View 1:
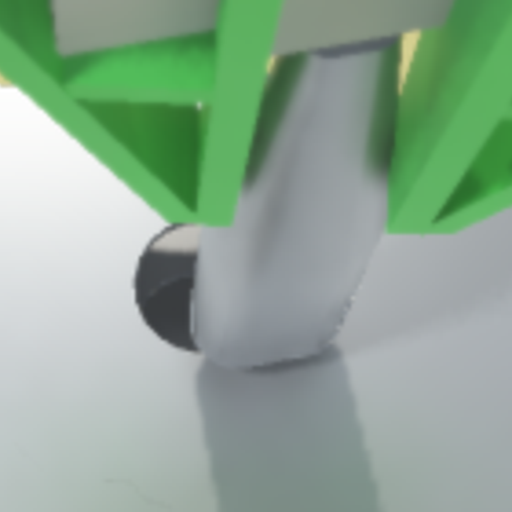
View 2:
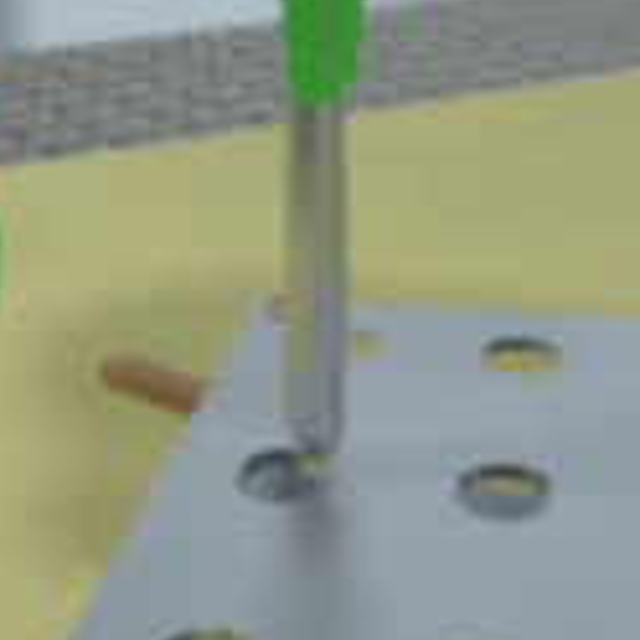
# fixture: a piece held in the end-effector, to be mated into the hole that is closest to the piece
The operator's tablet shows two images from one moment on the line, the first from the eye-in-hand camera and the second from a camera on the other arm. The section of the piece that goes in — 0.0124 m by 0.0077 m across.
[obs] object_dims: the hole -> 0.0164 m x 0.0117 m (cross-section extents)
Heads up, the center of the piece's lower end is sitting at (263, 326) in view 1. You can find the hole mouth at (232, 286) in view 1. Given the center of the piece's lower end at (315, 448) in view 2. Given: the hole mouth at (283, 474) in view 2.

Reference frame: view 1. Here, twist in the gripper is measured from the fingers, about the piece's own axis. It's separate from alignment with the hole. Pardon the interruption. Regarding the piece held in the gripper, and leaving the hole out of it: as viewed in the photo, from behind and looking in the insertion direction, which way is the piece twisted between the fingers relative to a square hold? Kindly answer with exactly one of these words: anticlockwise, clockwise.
anticlockwise
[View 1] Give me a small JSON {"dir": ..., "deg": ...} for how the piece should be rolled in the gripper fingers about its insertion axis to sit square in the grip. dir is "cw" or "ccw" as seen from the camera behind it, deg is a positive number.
{"dir": "cw", "deg": 13}
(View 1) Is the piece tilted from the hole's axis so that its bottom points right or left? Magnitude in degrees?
Left, 1°
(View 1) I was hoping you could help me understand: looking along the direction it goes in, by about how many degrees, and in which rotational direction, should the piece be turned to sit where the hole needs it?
15° clockwise
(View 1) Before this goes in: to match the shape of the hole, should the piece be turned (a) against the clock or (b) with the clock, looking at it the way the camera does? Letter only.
b
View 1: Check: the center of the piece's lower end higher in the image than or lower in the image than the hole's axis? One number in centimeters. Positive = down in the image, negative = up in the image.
0.40
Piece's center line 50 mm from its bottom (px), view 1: (312, 152)
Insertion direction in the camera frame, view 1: [-0.03, 0.29, 0.96]
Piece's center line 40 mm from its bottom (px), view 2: (315, 155)
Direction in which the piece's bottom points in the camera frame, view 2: [0.01, 0.95, 0.31]
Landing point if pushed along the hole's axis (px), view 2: (315, 468)
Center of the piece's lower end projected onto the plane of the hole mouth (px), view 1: (261, 333)
